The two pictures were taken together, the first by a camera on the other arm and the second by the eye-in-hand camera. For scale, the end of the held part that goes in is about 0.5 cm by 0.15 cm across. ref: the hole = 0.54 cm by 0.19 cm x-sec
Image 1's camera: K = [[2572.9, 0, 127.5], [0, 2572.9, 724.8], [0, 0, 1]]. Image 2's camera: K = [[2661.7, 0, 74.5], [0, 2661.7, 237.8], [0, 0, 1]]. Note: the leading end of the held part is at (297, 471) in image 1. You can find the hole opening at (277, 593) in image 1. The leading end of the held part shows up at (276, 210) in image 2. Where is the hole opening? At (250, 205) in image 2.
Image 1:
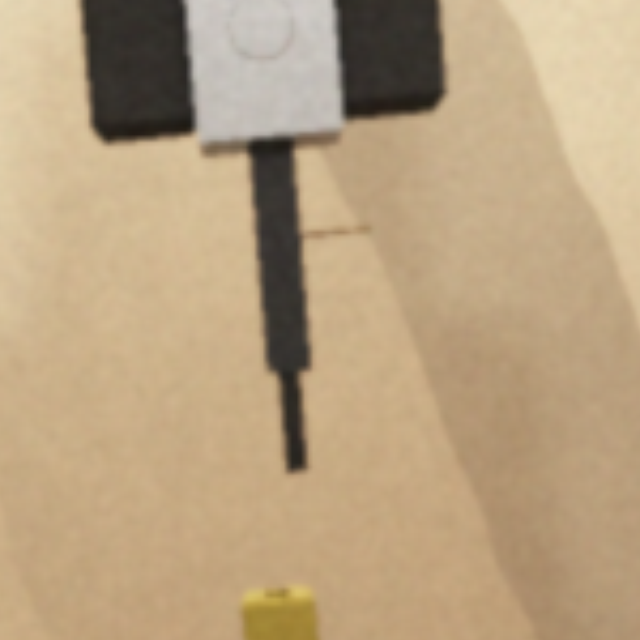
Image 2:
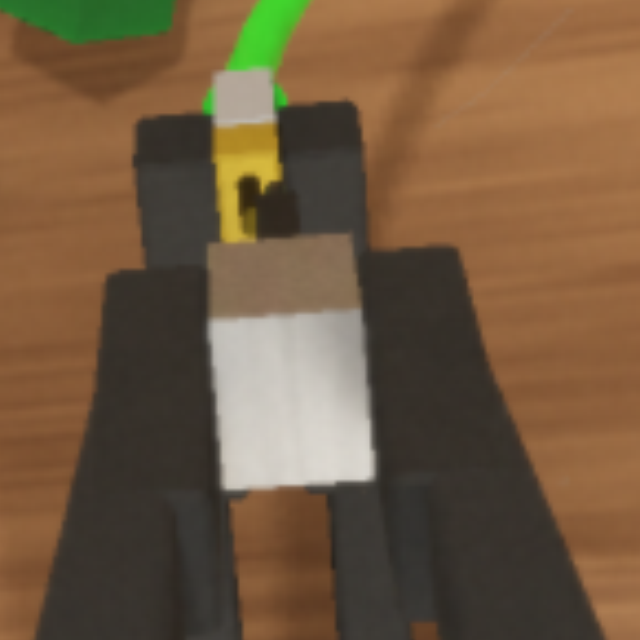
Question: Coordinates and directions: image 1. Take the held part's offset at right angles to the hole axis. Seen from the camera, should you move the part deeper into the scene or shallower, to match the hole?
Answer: Shallower

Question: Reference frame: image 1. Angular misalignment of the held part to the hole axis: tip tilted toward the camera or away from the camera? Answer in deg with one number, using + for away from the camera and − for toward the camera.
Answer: -1

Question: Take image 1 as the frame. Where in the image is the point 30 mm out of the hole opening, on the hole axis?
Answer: (240, 147)

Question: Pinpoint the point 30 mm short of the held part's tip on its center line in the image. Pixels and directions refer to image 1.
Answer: (260, 25)

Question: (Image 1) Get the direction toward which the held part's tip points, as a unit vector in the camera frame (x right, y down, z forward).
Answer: [0.09, 0.99, 0.13]

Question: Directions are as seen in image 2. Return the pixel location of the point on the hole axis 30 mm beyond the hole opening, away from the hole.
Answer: (258, 354)

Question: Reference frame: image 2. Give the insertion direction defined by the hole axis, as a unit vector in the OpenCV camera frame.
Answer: [0.04, -0.35, 0.94]

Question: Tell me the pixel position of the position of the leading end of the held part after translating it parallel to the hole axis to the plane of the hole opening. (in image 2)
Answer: (274, 175)

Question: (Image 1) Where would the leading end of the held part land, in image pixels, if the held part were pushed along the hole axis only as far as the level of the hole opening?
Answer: (306, 587)

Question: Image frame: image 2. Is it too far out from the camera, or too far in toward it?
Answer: Too far in toward the camera, 2.4 mm.

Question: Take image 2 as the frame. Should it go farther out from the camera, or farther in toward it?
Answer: Farther out from the camera, 2.4 mm.
